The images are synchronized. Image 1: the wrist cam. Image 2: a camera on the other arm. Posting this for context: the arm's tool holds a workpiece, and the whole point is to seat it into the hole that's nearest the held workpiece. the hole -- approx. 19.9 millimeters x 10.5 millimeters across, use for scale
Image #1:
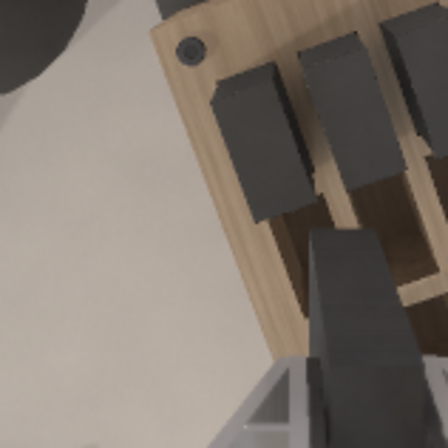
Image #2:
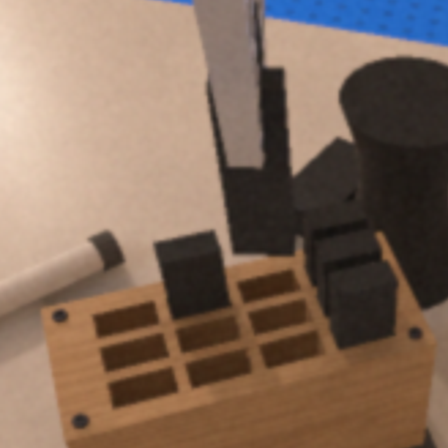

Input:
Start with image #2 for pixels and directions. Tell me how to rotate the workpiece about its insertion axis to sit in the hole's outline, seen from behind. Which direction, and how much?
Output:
Counterclockwise, 20 degrees

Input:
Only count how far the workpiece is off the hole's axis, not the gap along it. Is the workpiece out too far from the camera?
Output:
No

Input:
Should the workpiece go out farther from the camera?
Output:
Yes

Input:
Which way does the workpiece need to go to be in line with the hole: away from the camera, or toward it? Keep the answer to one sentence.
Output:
It needs to go away from the camera.
